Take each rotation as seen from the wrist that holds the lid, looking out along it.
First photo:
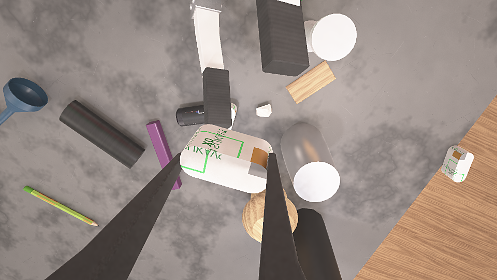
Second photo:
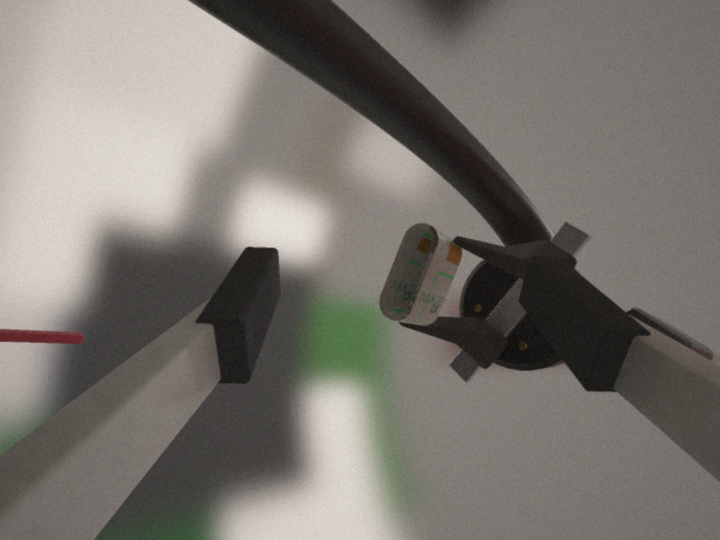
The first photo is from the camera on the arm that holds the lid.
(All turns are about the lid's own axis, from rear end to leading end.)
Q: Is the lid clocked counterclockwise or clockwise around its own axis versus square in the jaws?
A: clockwise
